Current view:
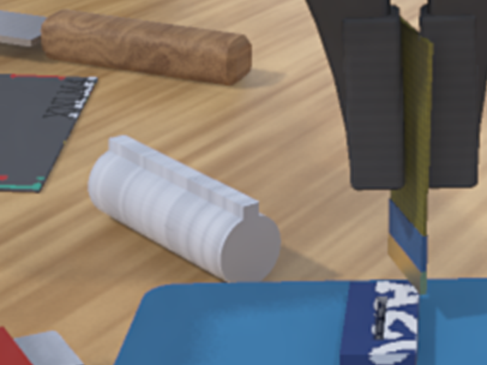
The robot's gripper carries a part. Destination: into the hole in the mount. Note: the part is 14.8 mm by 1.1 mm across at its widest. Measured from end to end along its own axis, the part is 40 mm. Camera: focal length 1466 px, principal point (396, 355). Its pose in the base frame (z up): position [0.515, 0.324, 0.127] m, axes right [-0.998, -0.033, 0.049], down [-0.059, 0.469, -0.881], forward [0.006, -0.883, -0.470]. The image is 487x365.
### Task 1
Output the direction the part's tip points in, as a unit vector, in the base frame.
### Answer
[-0.03, -0.04, -1.00]

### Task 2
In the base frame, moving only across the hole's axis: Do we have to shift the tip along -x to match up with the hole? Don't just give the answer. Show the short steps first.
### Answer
Move right ≈ -4.3 mm, along [-0.99, -0.05, 0.09]
Move farther from the camera ≈ -10.8 mm, along [0.05, -1.00, 0.00]
x: -4.3 × -0.99 + -10.8 × 0.05 = 3.7 mm
So: No

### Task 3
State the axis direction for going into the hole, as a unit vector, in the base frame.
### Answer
[-0.09, 0.00, -1.00]

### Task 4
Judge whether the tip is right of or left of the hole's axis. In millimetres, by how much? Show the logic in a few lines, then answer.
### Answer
Tip at (406, 273), hole at (380, 316)
Gap along the axis ≈ 1.9 mm
Pushed straight in, it lands at (406, 284)
Its miss has a component of 27.4 px right
Scale that way ≈ 6.43 px/mm
Offset = 27.4 / 6.43 = 4.3 mm
So: 4.3 mm right

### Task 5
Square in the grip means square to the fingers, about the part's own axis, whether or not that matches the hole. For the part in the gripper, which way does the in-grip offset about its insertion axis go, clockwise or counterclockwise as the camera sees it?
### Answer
counterclockwise

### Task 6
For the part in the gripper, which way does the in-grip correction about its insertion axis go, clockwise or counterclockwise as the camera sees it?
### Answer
clockwise

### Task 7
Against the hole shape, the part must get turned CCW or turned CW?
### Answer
CW

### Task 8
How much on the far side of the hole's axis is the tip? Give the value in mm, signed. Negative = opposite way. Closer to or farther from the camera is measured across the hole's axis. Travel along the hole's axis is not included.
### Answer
10.8

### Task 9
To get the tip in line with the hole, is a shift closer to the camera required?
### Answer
Yes

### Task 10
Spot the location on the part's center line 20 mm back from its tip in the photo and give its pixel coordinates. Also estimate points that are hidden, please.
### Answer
(409, 156)

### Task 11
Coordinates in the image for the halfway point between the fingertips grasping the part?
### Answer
(414, 180)

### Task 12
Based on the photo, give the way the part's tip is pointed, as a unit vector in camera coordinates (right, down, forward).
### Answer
[-0.02, 0.86, 0.51]

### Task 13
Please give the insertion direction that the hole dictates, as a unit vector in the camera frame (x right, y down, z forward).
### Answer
[0.04, 0.88, 0.47]

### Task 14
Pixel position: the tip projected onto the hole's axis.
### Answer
(380, 304)

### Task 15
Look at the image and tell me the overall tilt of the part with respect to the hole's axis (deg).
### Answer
4
